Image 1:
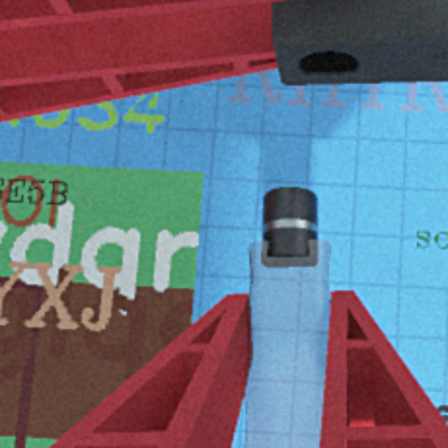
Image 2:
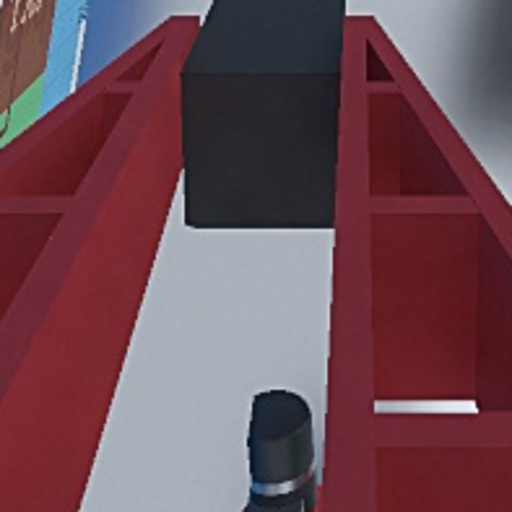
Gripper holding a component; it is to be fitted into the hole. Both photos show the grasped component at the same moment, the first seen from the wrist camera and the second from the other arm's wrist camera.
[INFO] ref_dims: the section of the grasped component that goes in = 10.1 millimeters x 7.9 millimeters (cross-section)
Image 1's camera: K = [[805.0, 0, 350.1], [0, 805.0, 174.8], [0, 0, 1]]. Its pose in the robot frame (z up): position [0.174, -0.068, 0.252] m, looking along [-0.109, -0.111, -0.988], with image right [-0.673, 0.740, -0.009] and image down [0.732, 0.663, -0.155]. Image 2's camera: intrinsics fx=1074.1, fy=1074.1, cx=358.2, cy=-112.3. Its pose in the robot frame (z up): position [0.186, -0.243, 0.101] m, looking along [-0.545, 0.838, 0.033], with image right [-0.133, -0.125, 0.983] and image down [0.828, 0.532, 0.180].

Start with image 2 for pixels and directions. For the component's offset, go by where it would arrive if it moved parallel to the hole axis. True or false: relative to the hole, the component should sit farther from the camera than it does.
True

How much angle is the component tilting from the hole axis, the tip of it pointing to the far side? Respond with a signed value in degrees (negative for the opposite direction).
0.4
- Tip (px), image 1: (290, 196)
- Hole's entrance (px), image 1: (328, 65)
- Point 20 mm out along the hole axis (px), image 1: (330, 162)
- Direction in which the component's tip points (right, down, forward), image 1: [-0.02, -0.92, 0.39]
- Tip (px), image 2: (272, 413)
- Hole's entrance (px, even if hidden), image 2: (269, 194)
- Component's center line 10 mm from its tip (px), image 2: (278, 482)
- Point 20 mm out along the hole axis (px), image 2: (271, 333)
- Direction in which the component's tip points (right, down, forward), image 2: [-0.07, -0.98, -0.19]
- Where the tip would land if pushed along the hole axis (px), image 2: (268, 222)
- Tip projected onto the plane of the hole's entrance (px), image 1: (290, 65)

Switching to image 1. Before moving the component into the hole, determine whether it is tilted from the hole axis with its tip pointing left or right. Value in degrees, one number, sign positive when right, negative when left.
0.3
